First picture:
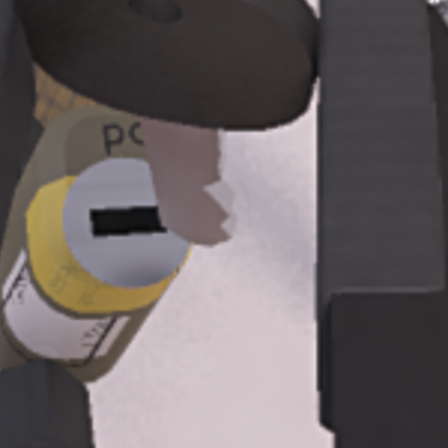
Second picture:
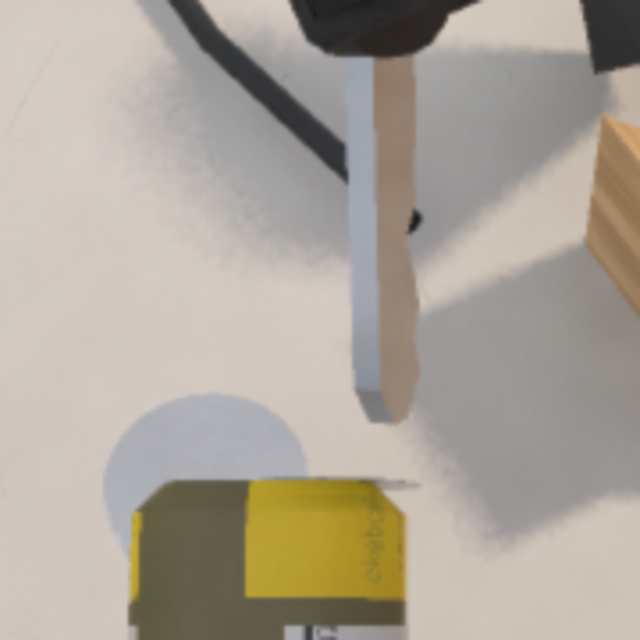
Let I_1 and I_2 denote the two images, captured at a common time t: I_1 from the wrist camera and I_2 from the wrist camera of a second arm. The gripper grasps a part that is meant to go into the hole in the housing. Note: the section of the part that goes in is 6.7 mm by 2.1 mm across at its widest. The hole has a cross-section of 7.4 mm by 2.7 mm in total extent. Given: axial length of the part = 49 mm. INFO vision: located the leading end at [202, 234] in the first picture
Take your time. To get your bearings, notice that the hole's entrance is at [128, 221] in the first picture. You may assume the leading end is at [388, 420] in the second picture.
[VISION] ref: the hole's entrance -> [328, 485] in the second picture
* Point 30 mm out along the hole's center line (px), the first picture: [226, 59]
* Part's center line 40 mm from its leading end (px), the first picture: [166, 17]
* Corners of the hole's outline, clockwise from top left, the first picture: [88, 209], [163, 205], [167, 232], [92, 237]
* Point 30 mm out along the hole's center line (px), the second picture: [333, 60]
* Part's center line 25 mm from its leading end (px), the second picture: [380, 67]
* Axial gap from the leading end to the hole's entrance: 0.0050 m
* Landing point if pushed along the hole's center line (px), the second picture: [388, 491]
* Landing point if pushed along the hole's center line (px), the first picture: [186, 257]

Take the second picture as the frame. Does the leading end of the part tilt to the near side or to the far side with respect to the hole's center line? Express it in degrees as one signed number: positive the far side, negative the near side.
+21

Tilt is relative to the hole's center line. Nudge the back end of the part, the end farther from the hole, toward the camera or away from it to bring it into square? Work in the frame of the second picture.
Away from it

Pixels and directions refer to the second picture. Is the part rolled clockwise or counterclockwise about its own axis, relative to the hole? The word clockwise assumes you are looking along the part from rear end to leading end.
Clockwise

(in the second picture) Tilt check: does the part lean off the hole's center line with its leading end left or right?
Right

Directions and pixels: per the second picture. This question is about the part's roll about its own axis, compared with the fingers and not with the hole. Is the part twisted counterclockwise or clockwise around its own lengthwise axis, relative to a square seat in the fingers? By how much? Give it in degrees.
Clockwise, 12°

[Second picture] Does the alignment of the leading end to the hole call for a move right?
No

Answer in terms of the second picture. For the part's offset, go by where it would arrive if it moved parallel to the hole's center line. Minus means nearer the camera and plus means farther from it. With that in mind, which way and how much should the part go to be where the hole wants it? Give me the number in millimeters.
-4.9 mm

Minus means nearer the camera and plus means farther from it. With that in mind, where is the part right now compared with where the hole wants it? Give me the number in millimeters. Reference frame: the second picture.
+4.9 mm

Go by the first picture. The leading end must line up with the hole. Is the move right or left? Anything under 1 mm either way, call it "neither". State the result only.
Left

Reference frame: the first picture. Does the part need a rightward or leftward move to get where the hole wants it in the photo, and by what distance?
Leftward, 5.9 mm

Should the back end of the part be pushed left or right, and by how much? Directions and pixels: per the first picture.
Right, 21°

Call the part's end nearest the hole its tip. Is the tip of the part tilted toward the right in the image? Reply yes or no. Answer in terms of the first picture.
yes
